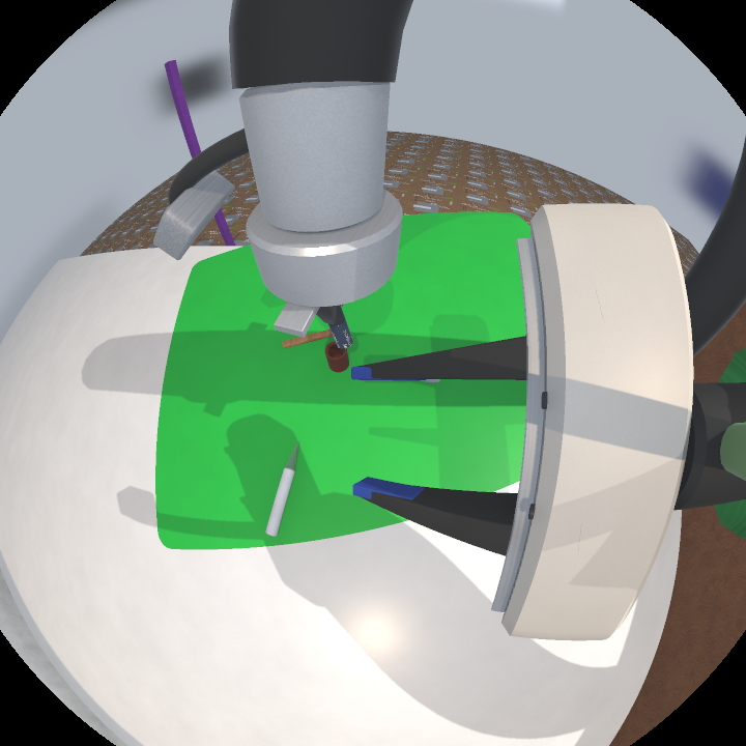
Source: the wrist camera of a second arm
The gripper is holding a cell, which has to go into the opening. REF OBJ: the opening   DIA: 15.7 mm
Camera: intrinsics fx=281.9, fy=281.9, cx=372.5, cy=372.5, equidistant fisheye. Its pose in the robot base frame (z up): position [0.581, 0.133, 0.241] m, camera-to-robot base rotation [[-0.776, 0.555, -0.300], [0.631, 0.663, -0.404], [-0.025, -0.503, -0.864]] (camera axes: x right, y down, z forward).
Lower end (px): (345, 342)
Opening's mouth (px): (335, 349)
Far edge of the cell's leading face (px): (344, 337)
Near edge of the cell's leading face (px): (346, 348)
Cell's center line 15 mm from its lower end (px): (340, 330)
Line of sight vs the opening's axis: 35.9 degrees
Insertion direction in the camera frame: [0.02, 0.50, 0.86]
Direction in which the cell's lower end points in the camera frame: [0.19, 0.60, 0.78]
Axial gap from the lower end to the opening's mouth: 26.8 mm
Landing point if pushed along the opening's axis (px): (348, 359)
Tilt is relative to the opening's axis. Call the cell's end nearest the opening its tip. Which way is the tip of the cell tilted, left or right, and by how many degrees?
Right, 7.8 degrees
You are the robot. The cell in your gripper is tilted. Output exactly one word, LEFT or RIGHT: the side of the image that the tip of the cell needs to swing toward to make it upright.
LEFT
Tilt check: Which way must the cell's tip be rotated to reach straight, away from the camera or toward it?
The tip must be rotated 9.5° away from the camera.
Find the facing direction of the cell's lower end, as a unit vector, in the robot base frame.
[-0.05, 0.21, -0.98]
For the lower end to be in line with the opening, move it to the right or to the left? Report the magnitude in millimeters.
9.5 mm left
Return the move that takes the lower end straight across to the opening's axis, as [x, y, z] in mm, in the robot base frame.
[2.4, -16.8, 0.0]
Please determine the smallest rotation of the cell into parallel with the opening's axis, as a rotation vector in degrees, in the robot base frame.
[-12, -3, 0]
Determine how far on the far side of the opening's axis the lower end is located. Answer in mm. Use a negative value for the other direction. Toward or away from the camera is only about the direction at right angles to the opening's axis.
-14.1
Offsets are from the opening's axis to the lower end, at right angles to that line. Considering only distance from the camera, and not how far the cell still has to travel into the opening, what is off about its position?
It is too close to the camera
